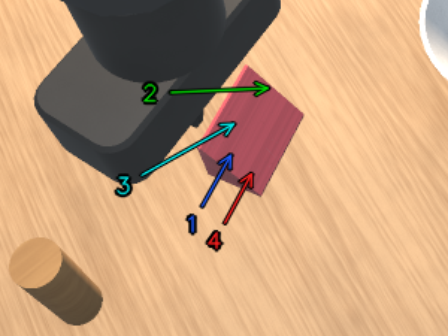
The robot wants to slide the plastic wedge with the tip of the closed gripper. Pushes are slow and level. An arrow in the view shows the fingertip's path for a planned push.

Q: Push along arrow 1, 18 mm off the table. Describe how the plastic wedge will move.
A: It slides along with almost no turn.
